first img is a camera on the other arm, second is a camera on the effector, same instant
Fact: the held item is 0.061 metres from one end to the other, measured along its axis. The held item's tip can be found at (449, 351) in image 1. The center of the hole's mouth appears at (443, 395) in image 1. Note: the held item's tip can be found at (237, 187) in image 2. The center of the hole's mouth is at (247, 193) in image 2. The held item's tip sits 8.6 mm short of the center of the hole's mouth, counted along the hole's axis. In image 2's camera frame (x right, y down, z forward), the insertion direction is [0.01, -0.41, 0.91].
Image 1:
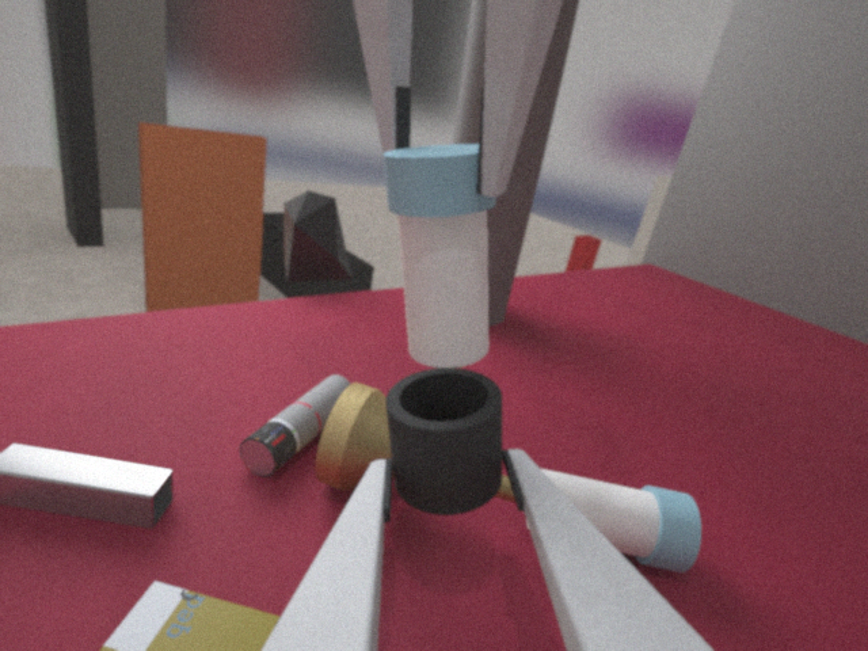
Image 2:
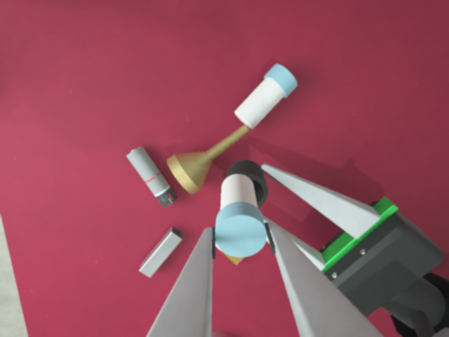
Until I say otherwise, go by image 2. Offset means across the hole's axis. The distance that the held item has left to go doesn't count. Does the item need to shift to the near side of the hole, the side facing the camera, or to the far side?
far

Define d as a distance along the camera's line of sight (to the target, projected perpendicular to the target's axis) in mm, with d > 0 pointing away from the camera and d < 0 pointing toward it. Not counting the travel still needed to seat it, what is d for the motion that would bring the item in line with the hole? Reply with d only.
10.4

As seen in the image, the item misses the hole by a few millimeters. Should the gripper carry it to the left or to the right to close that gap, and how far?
To the right, 7.2 mm
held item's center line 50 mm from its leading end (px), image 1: (441, 190)
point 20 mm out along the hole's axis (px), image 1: (440, 335)
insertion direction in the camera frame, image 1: [0.05, 0.91, 0.41]
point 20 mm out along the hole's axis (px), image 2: (248, 206)
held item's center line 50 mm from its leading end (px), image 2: (240, 225)
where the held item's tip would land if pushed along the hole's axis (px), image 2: (237, 182)
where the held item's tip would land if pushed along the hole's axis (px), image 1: (450, 374)

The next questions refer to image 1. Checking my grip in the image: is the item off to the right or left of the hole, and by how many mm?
Right, 2.3 mm
